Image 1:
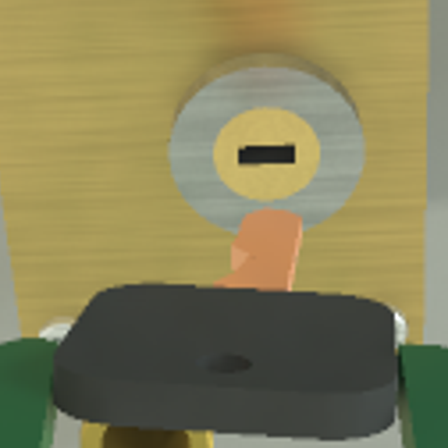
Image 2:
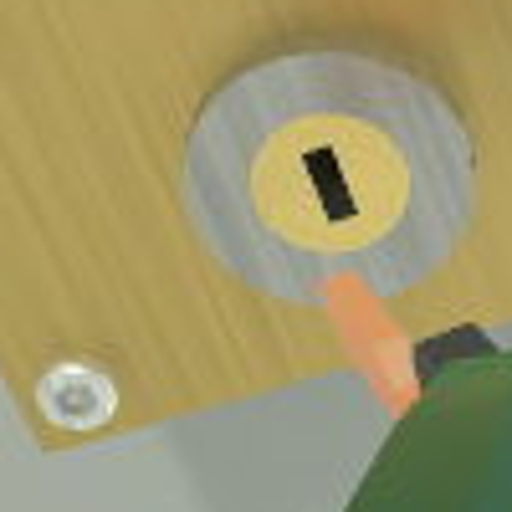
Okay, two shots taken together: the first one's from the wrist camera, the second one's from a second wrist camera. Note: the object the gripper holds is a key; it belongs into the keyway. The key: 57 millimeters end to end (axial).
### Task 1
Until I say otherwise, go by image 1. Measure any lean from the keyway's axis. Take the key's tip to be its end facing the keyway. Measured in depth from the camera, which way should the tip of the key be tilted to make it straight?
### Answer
Toward the camera
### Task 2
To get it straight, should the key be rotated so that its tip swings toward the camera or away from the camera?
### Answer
Toward the camera
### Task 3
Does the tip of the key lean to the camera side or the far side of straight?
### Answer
It leans to the far side, by 19°.
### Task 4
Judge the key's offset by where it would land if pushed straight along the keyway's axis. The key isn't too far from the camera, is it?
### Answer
No, it isn't.
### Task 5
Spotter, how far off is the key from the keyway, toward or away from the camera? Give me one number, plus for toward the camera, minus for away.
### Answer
+0.9 mm
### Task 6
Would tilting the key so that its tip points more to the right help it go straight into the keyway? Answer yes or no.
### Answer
no
